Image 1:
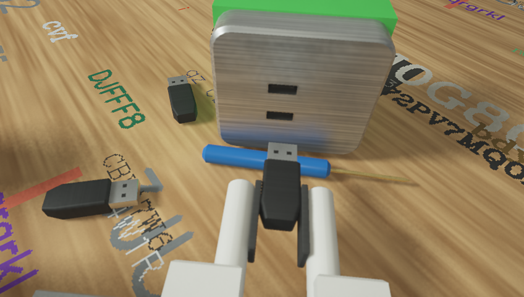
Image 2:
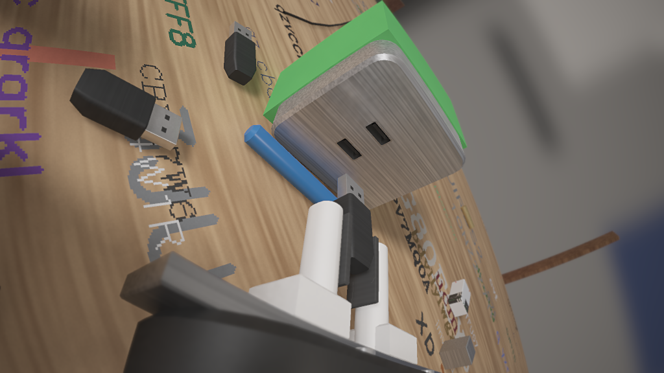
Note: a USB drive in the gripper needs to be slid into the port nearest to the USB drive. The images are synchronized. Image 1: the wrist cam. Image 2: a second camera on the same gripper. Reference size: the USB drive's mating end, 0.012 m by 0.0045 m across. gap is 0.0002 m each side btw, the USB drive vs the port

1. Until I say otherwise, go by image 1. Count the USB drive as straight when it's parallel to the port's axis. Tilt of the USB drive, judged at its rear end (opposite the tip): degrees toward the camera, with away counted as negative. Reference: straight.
5°
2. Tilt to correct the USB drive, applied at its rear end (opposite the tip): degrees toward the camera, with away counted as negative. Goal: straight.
-5°
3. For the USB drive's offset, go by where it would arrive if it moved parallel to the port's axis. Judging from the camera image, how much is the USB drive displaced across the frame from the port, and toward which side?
1.9 mm toward the right
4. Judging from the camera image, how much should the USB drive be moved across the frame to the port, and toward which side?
1.9 mm toward the left
